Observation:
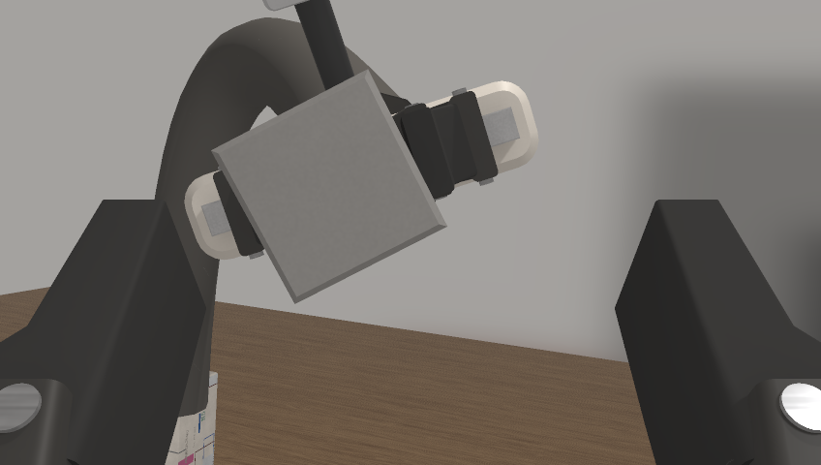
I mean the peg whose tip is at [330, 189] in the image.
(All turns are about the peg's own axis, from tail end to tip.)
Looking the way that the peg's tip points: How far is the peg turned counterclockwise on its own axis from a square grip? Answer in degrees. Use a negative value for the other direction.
-9
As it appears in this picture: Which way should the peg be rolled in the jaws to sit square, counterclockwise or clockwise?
clockwise
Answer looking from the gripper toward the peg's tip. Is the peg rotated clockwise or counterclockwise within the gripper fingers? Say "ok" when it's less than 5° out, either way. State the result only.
clockwise
